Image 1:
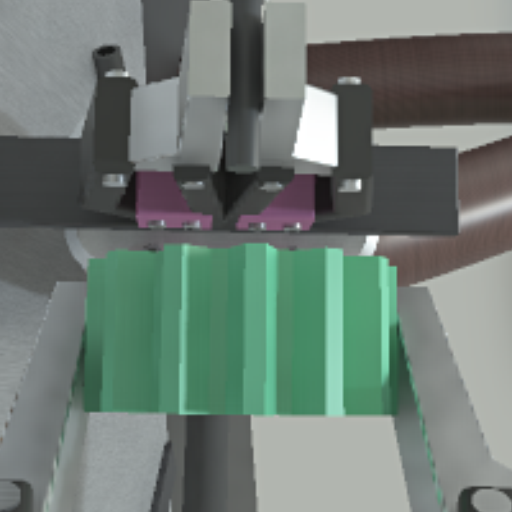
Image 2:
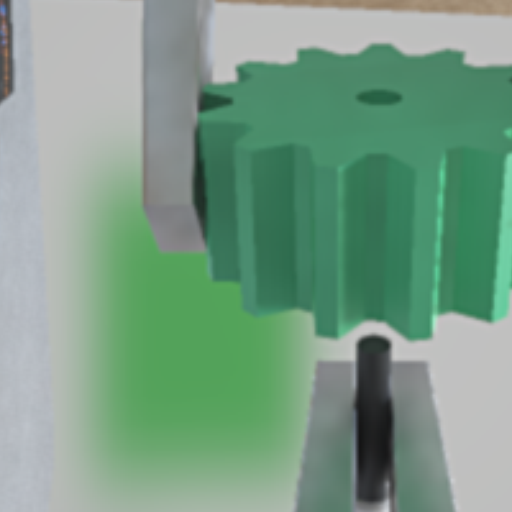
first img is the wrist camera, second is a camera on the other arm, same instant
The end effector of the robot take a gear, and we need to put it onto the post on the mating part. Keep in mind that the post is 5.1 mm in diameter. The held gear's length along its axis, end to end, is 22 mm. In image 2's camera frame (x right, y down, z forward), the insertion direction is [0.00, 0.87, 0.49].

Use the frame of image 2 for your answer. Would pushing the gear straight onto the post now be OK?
Yes. It's lined up and straight, so push it straight on.
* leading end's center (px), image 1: (241, 266)
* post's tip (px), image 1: (243, 169)
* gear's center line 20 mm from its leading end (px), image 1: (240, 401)
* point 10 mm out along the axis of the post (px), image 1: (242, 233)
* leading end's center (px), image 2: (376, 251)
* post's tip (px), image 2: (374, 344)
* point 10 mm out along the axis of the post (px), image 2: (375, 283)
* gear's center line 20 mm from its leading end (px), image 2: (379, 111)
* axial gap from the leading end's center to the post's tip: 15.0 mm
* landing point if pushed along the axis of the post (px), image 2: (374, 344)
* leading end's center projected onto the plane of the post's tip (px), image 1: (243, 169)
